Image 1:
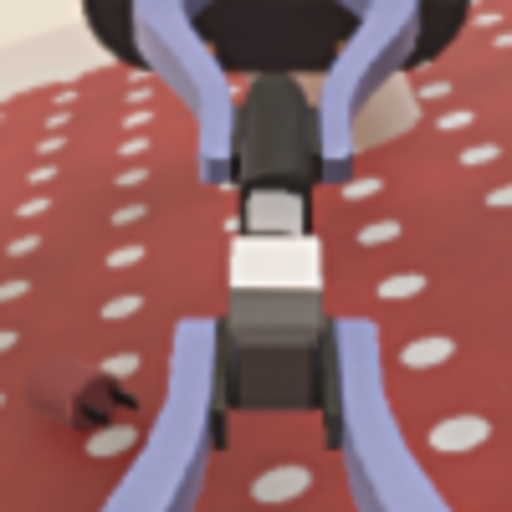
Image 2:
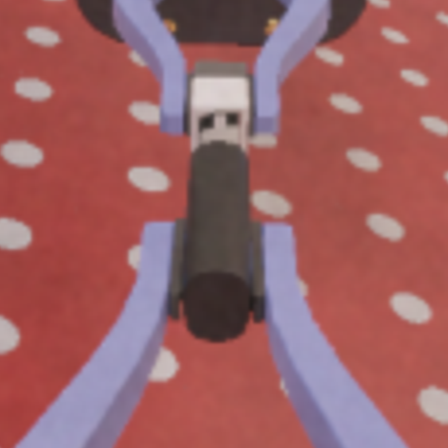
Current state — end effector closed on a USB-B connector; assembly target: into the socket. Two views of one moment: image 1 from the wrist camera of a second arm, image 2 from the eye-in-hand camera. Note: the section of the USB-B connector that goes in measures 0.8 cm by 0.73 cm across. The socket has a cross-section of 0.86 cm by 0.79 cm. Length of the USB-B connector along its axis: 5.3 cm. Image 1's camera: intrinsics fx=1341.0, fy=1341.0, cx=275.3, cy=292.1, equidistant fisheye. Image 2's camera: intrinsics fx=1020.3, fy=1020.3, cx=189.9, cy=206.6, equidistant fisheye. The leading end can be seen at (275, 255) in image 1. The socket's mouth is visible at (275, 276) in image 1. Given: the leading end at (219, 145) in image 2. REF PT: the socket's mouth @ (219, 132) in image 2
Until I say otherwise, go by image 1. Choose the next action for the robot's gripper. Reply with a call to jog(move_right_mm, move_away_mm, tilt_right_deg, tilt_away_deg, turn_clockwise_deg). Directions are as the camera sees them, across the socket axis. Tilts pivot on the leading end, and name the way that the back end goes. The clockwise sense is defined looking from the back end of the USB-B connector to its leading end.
jog(0.0, 0.0, 0, 0, 0)
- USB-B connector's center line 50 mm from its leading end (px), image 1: (275, 114)
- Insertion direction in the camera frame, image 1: [0.00, 0.50, -0.87]
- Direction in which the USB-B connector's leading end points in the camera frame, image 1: [0.00, 0.50, -0.87]
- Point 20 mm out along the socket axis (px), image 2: (218, 181)
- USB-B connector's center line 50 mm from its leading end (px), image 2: (217, 296)
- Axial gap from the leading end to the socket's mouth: 5.7 mm
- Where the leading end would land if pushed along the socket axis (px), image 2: (219, 132)
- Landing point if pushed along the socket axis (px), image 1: (275, 276)
